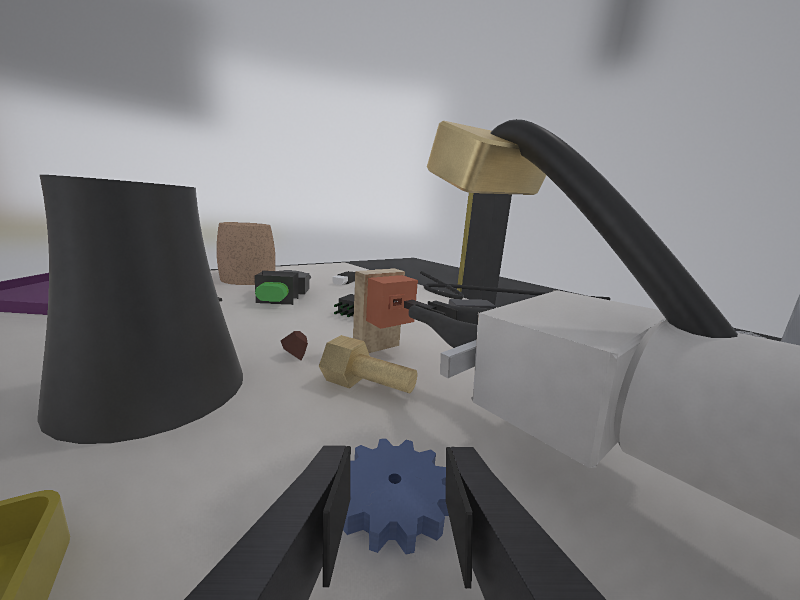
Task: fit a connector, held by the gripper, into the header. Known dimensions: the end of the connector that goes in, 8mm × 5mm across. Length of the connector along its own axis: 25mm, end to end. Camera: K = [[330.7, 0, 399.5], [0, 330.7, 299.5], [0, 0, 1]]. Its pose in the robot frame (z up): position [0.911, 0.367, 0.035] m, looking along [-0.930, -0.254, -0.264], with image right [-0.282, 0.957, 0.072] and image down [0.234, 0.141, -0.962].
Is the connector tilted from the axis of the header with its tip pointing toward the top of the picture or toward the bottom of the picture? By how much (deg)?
Hard to tell from this view: somewhere between 5 degrees up and 23 degrees down. I'd look again from closer, or from another side.
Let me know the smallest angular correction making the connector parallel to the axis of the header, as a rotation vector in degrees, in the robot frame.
[-2, 1, 0]
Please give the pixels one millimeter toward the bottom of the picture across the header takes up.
1.3
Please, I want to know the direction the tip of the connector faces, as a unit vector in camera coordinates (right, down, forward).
[-0.61, -0.22, 0.76]
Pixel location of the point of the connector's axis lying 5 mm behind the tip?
(412, 305)
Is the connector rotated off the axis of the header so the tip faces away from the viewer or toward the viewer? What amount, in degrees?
Unclear from this view: somewhere between 5 degrees toward and 28 degrees away. I'd look again from closer, or from another side.
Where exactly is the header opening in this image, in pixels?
(397, 302)
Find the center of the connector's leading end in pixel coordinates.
(408, 303)
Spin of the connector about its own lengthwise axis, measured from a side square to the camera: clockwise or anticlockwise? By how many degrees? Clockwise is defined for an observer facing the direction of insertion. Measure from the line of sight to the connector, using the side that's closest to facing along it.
Can't tell exactly from this view: probably between 6 degrees anticlockwise and 36 degrees anticlockwise. I'd look again from closer, or from another side.
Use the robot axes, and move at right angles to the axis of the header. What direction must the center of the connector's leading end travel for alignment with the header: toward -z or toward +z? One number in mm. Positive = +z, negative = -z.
-0.6
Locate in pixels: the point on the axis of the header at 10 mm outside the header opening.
(405, 305)
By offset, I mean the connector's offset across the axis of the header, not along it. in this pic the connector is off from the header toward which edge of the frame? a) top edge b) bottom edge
a
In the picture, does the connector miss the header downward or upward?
It misses upward in the picture.
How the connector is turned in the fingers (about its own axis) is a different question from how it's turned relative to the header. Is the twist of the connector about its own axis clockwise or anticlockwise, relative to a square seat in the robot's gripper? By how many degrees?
Unclear from this view: somewhere between 10 degrees clockwise and 20 degrees anticlockwise. A closer look or another angle would help.
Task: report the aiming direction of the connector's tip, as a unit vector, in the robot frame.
[-0.58, -0.81, -0.04]
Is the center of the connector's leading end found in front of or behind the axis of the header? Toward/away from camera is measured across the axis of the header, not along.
behind
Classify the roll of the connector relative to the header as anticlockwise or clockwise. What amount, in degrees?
Unclear from this view: probably between 1 degree clockwise and 28 degrees anticlockwise. A closer look or another angle would help.
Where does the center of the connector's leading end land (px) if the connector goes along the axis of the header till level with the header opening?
(401, 300)
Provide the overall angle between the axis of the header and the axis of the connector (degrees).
2 degrees
